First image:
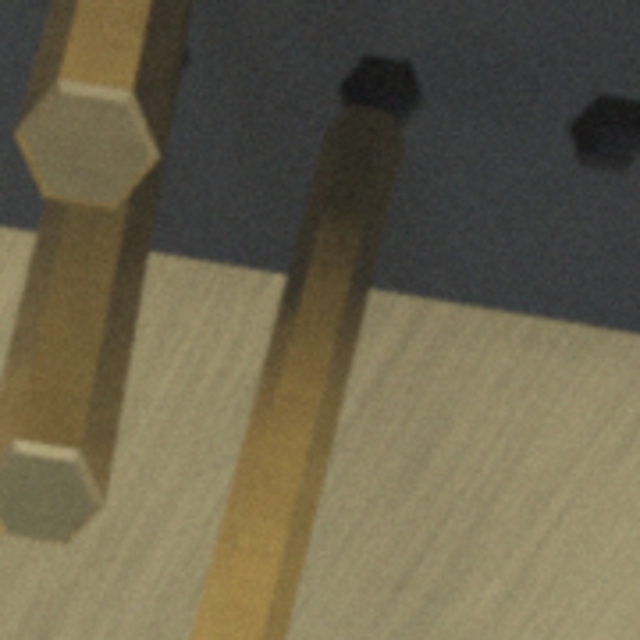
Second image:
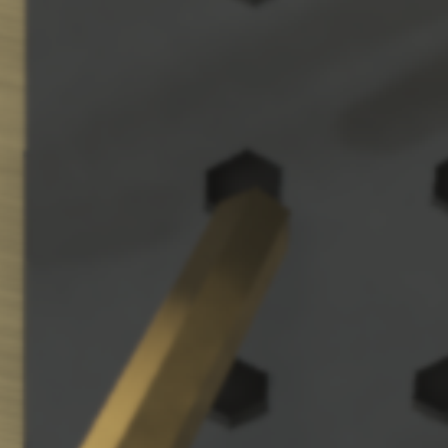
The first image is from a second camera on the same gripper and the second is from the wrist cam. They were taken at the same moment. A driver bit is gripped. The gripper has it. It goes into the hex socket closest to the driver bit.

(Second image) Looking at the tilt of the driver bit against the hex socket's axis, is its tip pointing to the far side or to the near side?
far side
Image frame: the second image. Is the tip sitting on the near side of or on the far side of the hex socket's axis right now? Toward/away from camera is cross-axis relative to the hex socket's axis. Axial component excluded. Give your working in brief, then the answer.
The second image: tip at (254, 223), hex socket at (244, 190)
The first image: tip at (366, 132), hex socket at (380, 95)
Let g be the gap along the axis, d the offset away from the second image's camera, and s the offset to the right in the second image
s ≈ 0.2 mm
In the second image it looks 2.2 mm out along the axis: 0.48 g + 0.88 d = 2.2
In the first image it looks -0.8 mm across the axis (right is positive): 1.0 d - 0.06 s = -0.8
Solving: g = 6.0 mm, d = -0.8 mm
Answer: near side
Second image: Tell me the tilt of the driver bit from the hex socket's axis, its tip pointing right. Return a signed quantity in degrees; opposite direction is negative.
+16
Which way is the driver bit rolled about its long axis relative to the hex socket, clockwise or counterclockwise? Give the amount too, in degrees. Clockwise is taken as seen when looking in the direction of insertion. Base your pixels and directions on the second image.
0 deg
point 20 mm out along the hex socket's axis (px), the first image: (375, 232)
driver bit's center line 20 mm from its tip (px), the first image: (311, 350)
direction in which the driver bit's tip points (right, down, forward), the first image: [0.22, -0.83, 0.51]
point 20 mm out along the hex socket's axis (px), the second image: (277, 344)
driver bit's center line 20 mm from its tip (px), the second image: (188, 351)
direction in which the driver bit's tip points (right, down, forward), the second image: [0.30, -0.50, 0.81]
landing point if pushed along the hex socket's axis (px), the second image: (245, 179)
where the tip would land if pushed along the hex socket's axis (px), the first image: (368, 93)
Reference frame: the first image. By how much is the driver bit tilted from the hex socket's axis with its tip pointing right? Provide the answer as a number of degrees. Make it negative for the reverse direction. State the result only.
+8
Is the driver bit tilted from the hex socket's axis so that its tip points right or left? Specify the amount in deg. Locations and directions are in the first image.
8 deg right
